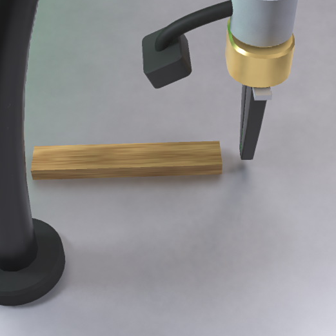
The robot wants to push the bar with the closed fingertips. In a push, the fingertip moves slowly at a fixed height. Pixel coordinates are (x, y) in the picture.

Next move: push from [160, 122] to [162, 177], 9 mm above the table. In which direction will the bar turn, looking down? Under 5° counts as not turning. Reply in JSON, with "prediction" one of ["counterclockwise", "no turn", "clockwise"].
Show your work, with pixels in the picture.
In the picture, it goes mostly down.
The center of mass is at [127, 160].
The push's line passes right of the center of mass.
Pushing down, right of the center of mass, turns it clockwise.
Answer: {"prediction": "clockwise"}
